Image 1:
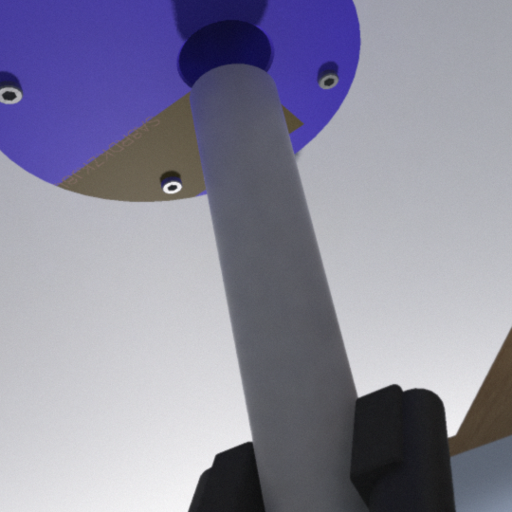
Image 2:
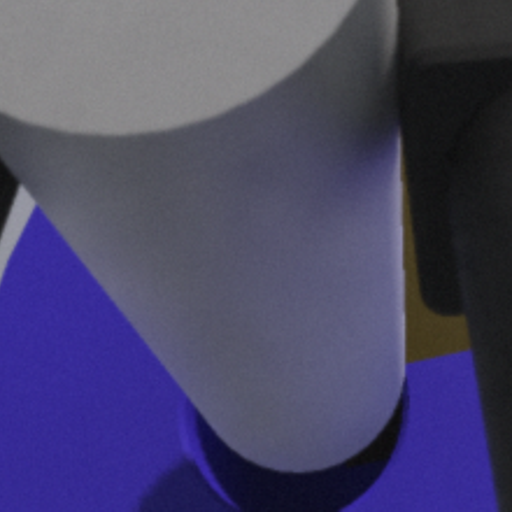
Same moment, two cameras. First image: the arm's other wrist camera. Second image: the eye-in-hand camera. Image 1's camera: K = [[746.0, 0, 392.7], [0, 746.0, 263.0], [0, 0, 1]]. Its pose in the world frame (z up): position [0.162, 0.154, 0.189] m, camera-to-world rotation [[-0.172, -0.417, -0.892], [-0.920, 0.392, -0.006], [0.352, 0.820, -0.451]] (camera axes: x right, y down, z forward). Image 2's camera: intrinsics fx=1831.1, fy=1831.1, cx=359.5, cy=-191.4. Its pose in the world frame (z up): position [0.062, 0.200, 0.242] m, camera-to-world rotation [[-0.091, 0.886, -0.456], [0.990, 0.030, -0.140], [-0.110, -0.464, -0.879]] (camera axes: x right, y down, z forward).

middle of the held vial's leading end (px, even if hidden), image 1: (233, 93)
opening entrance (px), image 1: (226, 59)
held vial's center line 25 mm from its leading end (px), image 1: (252, 177)
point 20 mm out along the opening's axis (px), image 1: (249, 122)
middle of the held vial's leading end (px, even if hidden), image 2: (299, 361)
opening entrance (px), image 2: (292, 404)
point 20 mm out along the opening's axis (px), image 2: (260, 364)
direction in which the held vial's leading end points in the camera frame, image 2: [0.03, 0.43, 0.90]
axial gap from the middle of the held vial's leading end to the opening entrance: 8 mm
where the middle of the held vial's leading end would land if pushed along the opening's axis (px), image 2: (310, 377)
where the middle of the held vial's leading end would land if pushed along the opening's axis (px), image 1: (224, 69)

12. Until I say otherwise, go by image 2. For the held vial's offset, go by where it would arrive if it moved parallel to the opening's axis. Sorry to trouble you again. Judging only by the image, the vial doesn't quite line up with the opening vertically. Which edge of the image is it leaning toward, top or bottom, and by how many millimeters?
Top, 3 mm

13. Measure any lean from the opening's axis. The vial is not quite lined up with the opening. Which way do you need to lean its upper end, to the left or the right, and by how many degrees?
To the left, 5°

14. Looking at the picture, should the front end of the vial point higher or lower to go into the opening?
lower

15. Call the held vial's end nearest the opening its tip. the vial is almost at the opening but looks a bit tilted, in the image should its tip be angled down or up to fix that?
its tip should be angled down.

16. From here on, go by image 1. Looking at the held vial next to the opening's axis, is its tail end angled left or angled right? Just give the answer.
left
